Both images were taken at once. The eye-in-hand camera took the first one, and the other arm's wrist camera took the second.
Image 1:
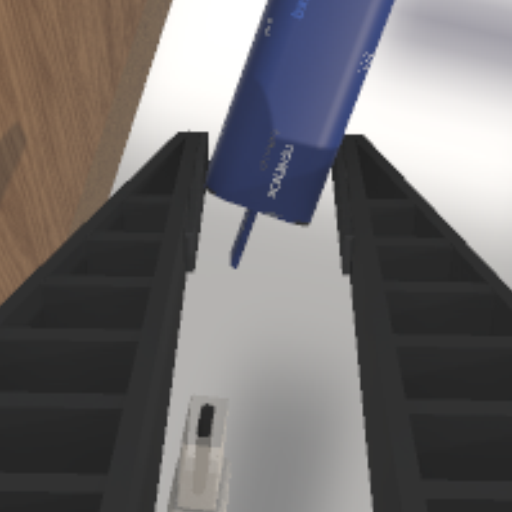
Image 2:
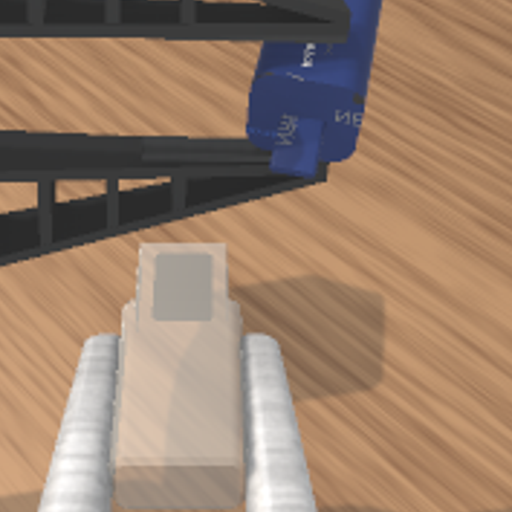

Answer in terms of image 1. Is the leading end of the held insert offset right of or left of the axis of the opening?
right
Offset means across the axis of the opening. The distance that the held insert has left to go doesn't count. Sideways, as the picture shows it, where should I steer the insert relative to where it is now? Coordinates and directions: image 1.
Further left
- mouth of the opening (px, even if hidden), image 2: [183, 259]
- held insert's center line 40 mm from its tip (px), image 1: [314, 39]
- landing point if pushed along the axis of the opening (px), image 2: [302, 252]
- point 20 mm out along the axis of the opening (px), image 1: [214, 315]
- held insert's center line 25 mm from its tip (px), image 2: [314, 67]
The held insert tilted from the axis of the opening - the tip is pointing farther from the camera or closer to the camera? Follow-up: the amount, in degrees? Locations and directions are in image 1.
closer, 12°
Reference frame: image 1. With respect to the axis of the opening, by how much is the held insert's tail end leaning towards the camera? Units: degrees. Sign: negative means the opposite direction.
-12
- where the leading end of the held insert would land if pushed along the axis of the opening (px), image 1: [224, 360]
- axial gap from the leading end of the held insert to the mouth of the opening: 20.2 mm
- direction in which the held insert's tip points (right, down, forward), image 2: [-0.22, 0.79, -0.58]
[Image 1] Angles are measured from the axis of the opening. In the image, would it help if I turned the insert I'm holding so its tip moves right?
Yes
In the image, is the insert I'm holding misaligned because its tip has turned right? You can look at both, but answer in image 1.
No
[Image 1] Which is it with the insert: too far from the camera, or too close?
Too far from the camera, 17.1 mm.
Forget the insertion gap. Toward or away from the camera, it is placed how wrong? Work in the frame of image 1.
Too far away from the camera
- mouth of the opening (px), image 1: [205, 420]
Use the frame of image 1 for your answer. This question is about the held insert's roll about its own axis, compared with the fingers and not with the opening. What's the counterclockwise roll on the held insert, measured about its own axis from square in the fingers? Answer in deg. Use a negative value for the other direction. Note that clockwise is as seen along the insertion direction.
+3
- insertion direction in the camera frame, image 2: [0.00, 0.64, -0.77]
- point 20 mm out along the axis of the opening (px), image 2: [185, 179]
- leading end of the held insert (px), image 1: [233, 261]
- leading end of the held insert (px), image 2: [292, 172]
